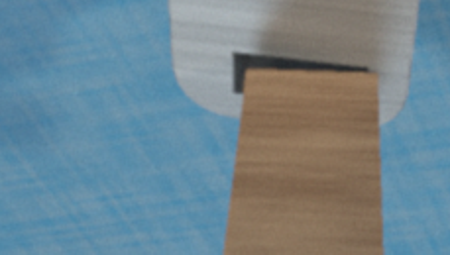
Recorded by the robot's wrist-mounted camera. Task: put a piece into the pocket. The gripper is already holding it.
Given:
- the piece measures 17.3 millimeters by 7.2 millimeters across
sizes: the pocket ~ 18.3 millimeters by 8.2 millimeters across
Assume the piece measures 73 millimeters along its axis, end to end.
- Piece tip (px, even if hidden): (311, 89)
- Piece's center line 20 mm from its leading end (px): (305, 217)
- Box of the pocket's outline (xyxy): [232, 51, 368, 108]
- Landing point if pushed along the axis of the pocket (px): (313, 81)

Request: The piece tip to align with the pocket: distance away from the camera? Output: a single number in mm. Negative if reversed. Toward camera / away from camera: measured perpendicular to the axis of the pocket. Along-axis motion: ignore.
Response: 0.4

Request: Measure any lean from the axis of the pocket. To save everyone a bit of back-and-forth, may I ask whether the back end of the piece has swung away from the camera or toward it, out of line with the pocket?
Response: Toward

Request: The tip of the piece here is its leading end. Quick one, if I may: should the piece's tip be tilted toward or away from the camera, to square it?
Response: Toward

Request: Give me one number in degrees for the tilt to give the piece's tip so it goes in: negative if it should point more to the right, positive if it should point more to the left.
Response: -7°

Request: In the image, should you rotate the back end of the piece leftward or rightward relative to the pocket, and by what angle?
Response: Leftward, 7°
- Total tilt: 8°
